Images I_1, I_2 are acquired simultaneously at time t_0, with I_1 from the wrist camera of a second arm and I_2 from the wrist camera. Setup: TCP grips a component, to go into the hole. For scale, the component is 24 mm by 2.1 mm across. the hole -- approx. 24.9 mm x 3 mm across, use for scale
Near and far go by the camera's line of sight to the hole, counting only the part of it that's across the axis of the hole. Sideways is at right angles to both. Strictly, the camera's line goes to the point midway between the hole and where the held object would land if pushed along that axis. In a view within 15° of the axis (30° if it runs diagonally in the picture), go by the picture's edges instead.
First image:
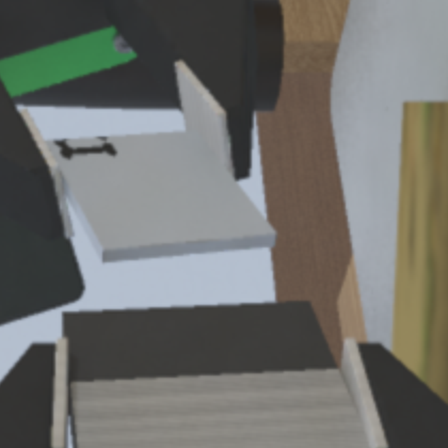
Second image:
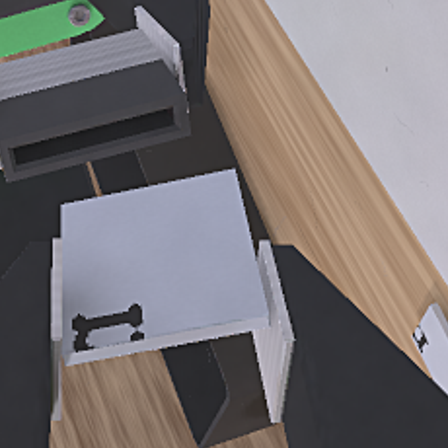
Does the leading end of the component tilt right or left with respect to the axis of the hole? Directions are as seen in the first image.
Right
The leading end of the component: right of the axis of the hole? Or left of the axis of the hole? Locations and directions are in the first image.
Right
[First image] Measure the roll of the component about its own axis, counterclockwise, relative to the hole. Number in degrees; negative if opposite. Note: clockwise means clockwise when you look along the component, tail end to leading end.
3.4
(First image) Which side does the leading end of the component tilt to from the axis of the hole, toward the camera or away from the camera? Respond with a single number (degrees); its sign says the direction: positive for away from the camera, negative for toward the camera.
4.3
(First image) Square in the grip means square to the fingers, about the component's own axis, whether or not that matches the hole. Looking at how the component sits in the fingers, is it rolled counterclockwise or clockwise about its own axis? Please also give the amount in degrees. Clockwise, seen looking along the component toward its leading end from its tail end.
Counterclockwise, 14.6 deg
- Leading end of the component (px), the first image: (191, 248)
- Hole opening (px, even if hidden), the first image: (185, 331)
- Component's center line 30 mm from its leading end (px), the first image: (124, 146)
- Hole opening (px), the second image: (95, 138)
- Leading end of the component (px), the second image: (148, 192)
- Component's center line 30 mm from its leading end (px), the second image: (164, 330)
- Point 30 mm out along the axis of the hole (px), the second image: (142, 238)
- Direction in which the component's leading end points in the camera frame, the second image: [0.00, -0.57, 0.82]
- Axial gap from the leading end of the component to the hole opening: 19.0 mm
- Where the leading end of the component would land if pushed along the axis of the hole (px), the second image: (118, 132)
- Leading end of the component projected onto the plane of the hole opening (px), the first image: (215, 329)
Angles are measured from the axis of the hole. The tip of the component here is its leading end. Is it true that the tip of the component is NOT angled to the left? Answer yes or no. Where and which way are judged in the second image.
yes
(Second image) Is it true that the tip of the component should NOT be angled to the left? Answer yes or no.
no
